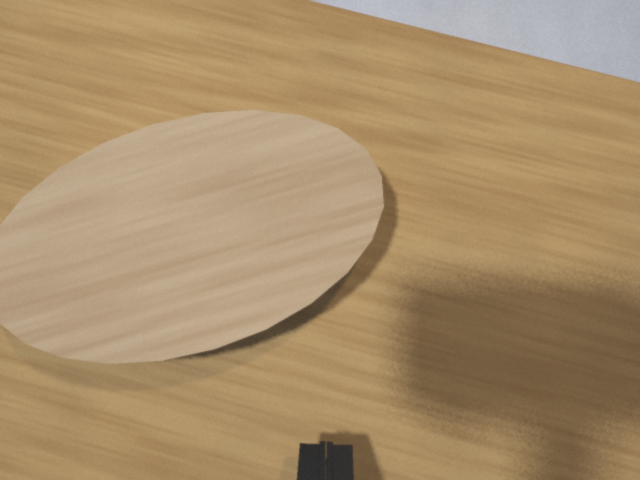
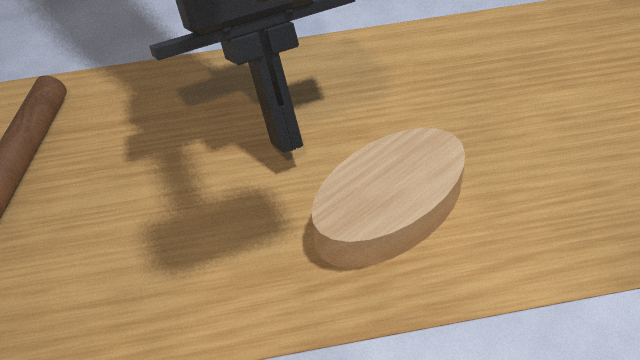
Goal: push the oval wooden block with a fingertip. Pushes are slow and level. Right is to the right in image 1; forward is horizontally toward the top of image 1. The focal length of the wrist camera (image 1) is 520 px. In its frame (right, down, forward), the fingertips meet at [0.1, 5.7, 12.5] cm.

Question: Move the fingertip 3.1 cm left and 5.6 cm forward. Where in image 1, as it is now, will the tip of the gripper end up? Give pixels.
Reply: [200, 245]

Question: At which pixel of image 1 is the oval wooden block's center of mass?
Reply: [194, 238]

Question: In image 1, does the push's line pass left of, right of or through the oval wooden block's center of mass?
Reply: Through it

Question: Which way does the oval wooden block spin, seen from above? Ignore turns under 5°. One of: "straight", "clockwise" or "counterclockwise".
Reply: straight
